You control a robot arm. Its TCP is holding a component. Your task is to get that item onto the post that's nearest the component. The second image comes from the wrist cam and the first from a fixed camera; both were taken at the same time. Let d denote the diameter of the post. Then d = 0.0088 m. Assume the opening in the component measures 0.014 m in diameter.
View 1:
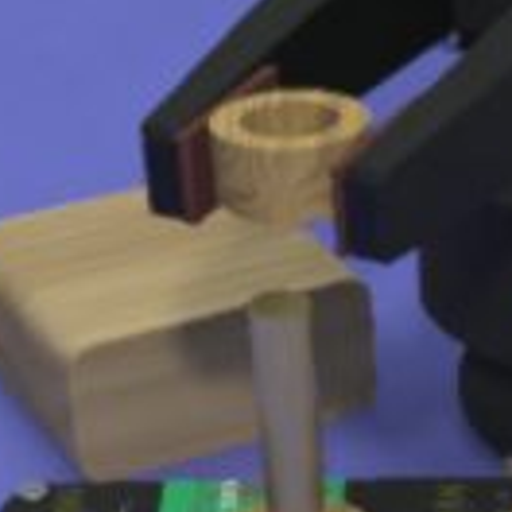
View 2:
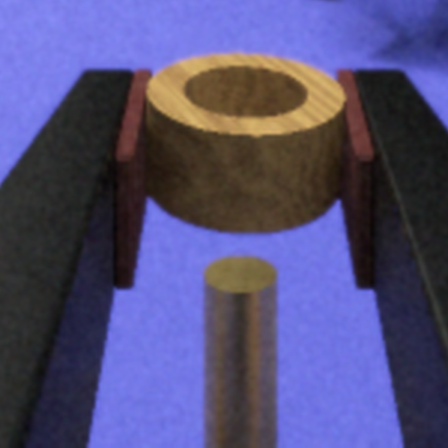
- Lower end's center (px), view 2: (241, 184)
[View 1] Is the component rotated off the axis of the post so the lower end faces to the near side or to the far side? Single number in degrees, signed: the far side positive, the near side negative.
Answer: -4
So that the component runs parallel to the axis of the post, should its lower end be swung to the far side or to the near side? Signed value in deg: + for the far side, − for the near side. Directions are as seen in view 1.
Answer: 4
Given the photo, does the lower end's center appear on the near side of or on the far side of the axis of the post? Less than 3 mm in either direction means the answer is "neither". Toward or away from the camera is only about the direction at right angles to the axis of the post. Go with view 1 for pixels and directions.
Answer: Far side
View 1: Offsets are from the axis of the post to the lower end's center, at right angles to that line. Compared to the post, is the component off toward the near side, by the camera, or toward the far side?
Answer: Toward the far side, 6.1 mm.
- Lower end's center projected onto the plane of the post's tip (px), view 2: (241, 305)
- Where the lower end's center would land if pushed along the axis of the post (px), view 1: (302, 282)
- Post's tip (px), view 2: (240, 273)
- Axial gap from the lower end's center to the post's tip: 1.36 cm
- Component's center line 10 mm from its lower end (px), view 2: (245, 96)
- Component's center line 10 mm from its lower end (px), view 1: (290, 124)
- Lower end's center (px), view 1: (296, 193)
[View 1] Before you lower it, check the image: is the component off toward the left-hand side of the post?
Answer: No
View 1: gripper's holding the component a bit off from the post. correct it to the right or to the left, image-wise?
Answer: to the left
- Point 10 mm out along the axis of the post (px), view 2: (240, 188)
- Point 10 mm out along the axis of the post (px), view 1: (274, 238)
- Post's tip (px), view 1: (279, 304)
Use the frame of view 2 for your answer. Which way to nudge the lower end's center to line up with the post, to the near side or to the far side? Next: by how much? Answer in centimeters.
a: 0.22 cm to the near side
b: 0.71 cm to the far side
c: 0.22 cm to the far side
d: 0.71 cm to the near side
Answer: b
